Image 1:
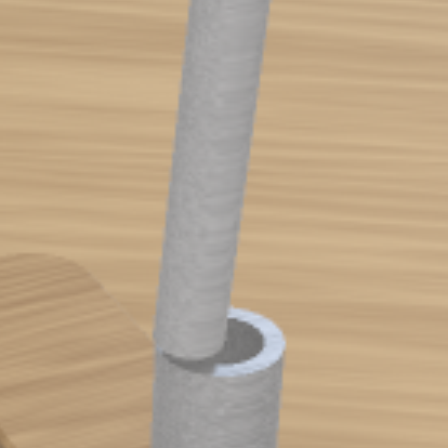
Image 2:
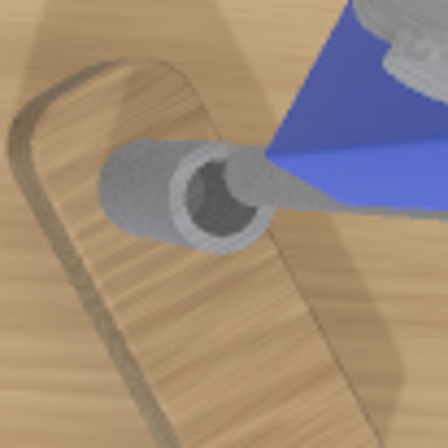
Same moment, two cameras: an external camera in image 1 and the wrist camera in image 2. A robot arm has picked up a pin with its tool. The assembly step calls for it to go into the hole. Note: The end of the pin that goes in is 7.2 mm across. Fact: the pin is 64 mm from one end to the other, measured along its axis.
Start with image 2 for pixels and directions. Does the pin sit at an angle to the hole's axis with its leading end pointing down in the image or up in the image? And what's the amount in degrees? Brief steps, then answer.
Leading end at [250, 175]
10 mm back along its center line: [286, 176]
If it were straight, that would be at [292, 178]
The difference has a component of 2.2 px up in the image
At about 9.19 px/mm, that's 2.2 / 9.19 = 0.2 mm
Its rear end leans asin(0.2 / 10) = 1° that way, so its leading end points down in the image
=> Down, 1 degree
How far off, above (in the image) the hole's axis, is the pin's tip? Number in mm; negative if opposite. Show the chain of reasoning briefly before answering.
Leading end at [250, 175], hole at [222, 197]
Gap along the axis ≈ 0.6 mm
Pushed straight in, it lands at [248, 175]
Its miss has a component of 25.5 px up in the image
Scale that way ≈ 8.6 px/mm
Offset = 25.5 / 8.6 = 3.0 mm
=> 3.0
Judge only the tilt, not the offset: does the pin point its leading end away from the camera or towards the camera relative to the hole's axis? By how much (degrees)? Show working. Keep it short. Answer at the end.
If it were straight, the pin would be seen about 25° from end-on
It's seen about 22° from end-on
Its rear end leans 25 - 22 = 3° towards the camera, so its leading end points away from the camera
=> Away, 3 degrees
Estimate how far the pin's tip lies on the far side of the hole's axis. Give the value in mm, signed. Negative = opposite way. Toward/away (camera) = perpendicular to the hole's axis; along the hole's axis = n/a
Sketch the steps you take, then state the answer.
Image 2: leading end at [250, 175], hole at [222, 197]
Image 1: leading end at [187, 348], hole at [220, 340]
Let g be the gap along the axis, d the offset away from image 2's camera, and s the offset downward in image 2
s ≈ -3.0 mm
In image 2 it looks 2.8 mm out along the axis: 0.41 g + 0.91 d + 0.02 s = 2.8
In image 1 it looks -0.9 mm out along the axis: 0.85 g + 0.05 d + 0.53 s = -0.9
Solving: g = 0.6 mm, d = 2.9 mm
=> 2.9
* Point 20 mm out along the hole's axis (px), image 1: [230, 160]
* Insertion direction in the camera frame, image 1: [0.01, 0.75, 0.66]
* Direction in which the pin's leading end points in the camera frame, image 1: [-0.05, 0.73, 0.68]
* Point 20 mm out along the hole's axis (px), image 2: [306, 208]
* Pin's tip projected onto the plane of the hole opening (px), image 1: [187, 353]
